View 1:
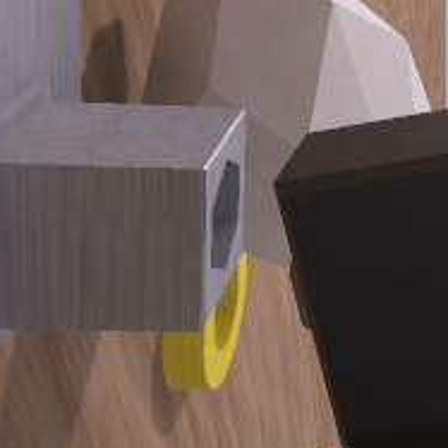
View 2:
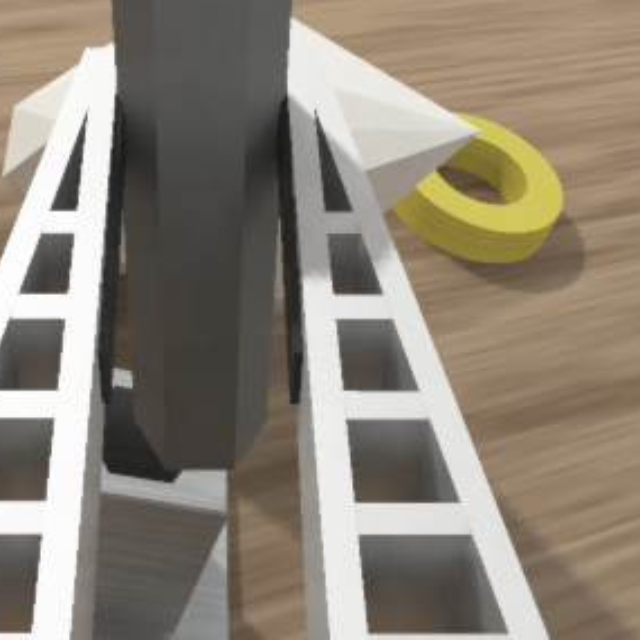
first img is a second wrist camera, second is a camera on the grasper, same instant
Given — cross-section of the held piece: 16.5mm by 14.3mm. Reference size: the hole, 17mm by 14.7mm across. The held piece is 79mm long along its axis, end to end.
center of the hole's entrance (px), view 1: [225, 214]
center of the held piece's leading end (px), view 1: [308, 274]
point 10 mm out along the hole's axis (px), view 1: [297, 216]
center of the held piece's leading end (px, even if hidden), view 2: [200, 424]
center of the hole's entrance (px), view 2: [142, 433]
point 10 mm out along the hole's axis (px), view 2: [160, 385]
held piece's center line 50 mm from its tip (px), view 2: [201, 139]
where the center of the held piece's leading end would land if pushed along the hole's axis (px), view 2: [174, 487]
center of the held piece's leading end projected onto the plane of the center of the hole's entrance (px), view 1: [210, 272]
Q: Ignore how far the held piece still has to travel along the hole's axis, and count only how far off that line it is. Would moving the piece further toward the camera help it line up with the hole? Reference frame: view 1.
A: No
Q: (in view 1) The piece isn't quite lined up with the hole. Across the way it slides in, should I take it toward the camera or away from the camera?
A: away
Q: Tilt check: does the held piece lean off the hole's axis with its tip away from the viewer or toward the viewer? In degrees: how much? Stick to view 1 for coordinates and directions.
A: away, 11 degrees
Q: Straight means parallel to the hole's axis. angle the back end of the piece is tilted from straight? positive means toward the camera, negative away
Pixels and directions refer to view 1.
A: +11°
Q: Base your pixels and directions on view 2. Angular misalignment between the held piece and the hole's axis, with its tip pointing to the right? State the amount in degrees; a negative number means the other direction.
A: +13
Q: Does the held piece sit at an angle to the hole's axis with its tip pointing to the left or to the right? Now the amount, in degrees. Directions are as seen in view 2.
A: right, 13 degrees
